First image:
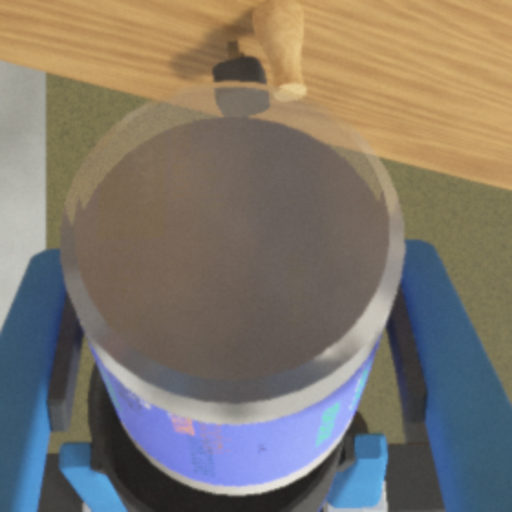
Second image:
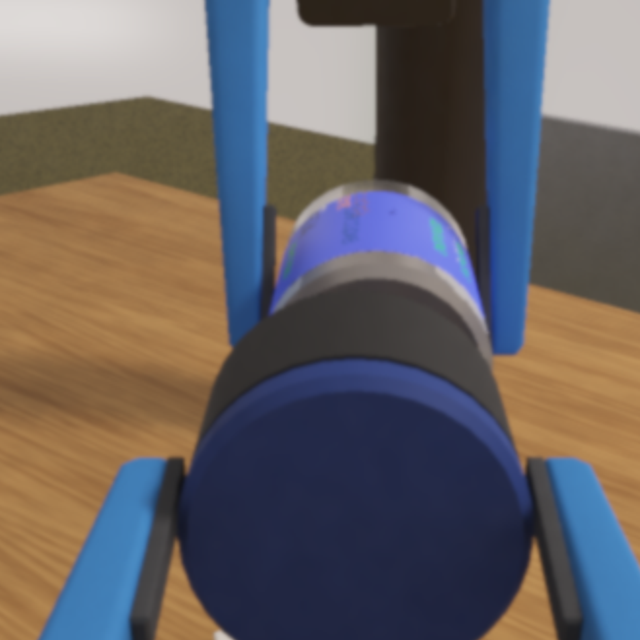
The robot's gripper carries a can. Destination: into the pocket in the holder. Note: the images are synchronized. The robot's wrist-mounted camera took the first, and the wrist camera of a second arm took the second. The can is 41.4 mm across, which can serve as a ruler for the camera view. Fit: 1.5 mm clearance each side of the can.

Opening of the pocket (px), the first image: [217, 394]
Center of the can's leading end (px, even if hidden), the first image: [235, 362]
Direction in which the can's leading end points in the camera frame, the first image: [0.02, 0.55, 0.84]
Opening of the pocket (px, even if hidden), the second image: [355, 428]
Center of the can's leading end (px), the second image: [376, 377]
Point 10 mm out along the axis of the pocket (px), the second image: [355, 400]
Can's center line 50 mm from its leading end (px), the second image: [375, 277]
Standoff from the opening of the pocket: 19 mm
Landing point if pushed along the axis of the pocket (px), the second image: [378, 426]
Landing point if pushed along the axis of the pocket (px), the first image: [238, 395]

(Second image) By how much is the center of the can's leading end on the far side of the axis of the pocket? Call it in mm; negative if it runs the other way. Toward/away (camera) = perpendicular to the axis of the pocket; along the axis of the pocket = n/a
0
